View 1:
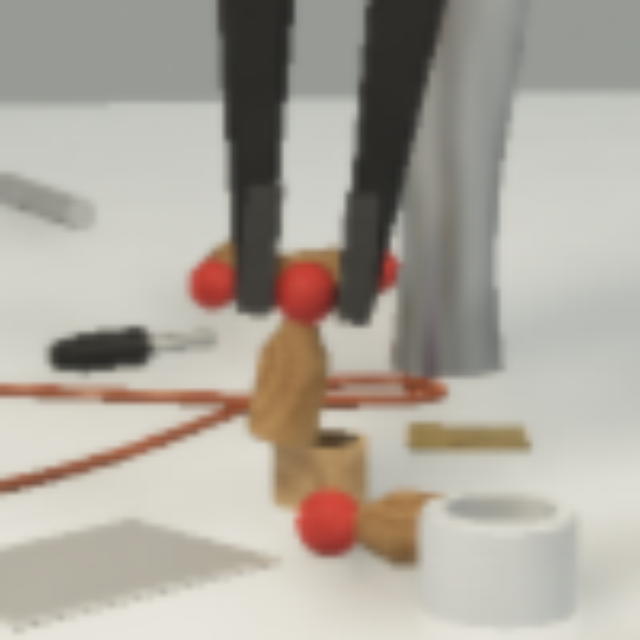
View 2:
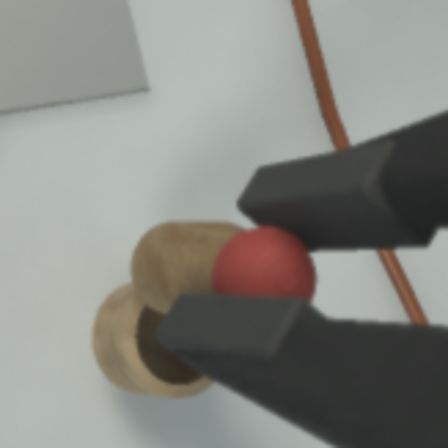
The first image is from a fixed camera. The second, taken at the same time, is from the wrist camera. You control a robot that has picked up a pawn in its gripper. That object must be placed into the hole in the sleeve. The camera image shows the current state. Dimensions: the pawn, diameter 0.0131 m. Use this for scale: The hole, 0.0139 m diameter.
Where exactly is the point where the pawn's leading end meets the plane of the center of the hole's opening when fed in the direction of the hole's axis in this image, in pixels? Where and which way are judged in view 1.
(280, 446)
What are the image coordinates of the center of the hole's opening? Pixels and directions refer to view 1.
(321, 439)
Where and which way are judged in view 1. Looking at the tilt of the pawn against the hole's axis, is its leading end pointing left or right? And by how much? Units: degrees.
Left, 9°
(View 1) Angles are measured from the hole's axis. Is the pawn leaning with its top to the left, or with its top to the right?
Top to the right
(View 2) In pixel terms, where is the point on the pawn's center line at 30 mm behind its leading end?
(276, 281)
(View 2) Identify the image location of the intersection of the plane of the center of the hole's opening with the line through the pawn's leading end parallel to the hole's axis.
(168, 268)
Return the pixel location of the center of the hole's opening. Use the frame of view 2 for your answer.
(179, 336)
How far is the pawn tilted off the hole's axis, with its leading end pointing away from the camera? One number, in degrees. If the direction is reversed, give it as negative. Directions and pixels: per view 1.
0
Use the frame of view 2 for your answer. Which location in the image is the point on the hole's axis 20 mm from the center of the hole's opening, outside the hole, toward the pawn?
(255, 333)
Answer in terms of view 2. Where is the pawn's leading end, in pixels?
(173, 267)
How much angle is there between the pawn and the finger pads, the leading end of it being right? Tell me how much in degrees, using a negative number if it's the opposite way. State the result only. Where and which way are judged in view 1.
-5
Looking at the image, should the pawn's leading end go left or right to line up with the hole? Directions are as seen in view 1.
Right
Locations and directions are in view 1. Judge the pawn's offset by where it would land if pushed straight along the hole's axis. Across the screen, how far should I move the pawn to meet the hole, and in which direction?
7.4 mm to the right
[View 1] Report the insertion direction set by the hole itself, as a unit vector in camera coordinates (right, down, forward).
[-0.01, 0.99, 0.13]
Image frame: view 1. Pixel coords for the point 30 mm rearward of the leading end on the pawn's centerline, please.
(309, 278)
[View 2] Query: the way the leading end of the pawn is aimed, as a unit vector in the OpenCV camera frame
[-0.35, -0.05, 0.93]
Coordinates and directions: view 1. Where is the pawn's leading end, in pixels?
(280, 438)
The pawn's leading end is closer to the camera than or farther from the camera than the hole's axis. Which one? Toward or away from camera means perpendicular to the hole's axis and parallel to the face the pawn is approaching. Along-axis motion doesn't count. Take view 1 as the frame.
Closer
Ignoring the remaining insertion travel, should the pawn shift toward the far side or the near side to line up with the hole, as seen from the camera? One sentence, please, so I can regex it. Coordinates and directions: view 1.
It should shift toward the far side.
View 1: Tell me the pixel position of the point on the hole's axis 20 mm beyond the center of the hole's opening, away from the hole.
(322, 331)
